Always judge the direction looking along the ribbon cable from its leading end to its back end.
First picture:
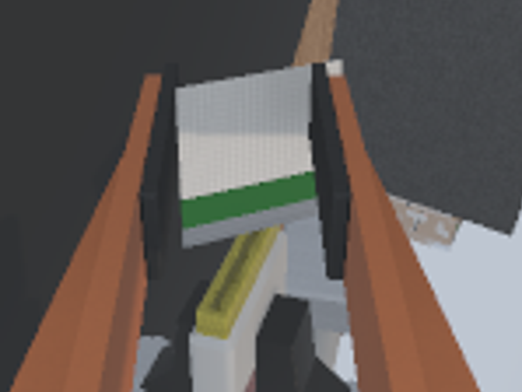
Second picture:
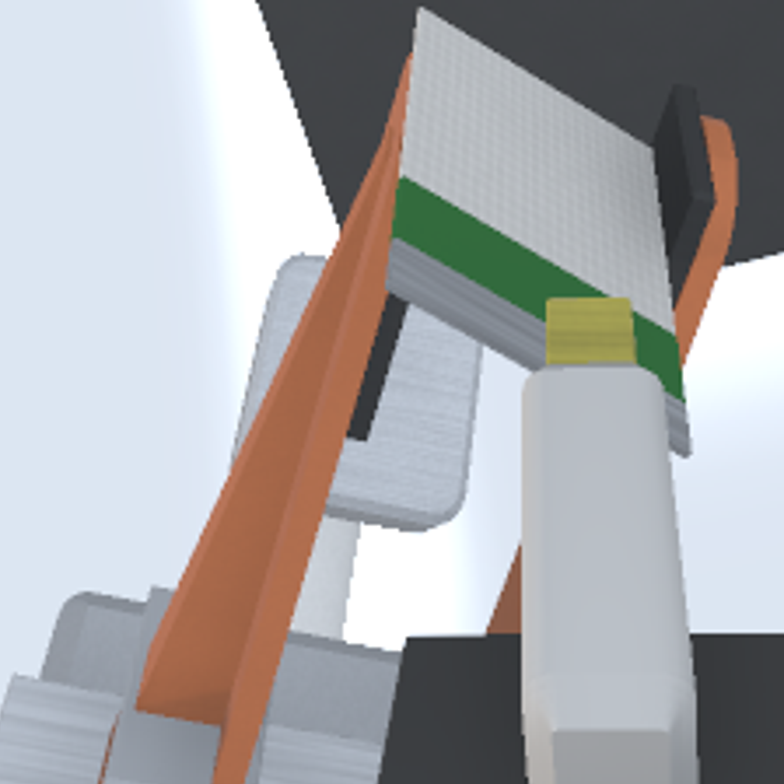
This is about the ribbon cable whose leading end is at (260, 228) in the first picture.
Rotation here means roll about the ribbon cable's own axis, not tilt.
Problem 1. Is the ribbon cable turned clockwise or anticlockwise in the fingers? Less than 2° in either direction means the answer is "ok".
clockwise
